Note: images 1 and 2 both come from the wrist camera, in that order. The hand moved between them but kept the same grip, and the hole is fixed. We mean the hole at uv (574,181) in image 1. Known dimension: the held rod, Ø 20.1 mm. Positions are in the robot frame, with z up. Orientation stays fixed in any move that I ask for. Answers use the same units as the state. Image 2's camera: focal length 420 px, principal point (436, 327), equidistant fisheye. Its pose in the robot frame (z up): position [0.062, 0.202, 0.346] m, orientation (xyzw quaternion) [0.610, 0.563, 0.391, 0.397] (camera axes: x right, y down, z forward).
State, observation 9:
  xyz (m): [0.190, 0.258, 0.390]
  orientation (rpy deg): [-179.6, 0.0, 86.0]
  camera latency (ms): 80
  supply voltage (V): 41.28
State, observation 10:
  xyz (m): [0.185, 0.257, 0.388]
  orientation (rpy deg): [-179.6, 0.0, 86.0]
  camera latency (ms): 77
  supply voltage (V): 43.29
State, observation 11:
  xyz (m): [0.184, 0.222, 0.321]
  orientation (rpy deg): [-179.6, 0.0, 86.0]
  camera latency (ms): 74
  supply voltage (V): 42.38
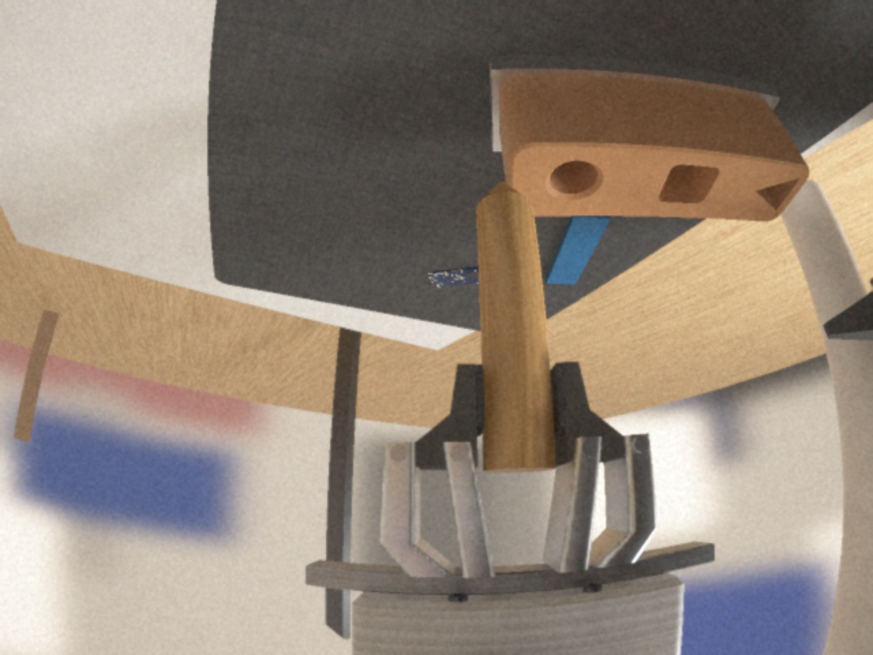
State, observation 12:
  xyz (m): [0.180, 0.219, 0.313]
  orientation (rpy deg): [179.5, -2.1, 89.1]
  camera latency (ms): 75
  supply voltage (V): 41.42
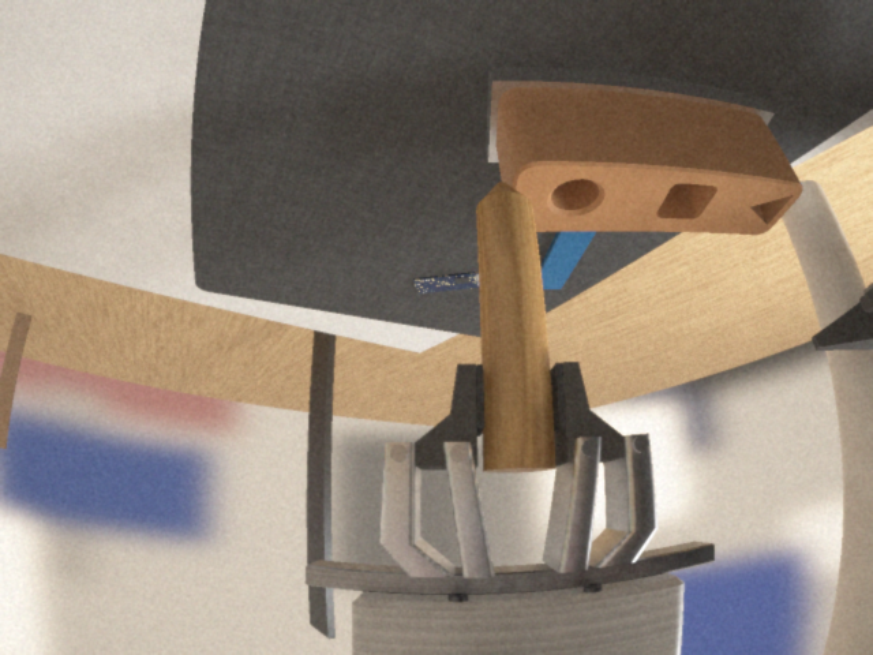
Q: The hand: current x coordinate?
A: 0.180 m
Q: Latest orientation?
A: [179.5, -2.1, 89.1]
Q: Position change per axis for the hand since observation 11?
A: [-0.004, -0.003, -0.008]
